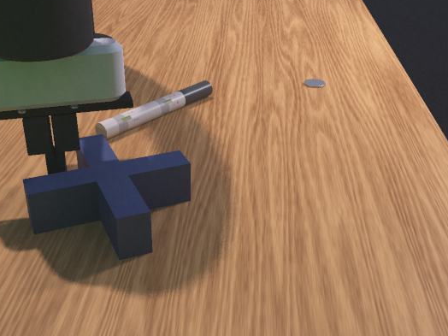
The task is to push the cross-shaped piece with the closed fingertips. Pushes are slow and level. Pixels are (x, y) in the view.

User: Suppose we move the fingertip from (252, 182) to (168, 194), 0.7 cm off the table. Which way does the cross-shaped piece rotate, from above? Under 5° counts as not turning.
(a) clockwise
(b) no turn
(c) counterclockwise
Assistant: b
